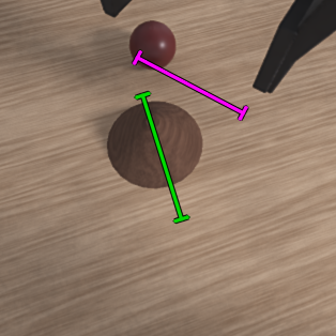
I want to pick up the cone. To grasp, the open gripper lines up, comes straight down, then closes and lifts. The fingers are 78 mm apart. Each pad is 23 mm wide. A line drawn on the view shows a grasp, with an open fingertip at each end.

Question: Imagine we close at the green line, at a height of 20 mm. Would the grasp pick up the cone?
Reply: No.
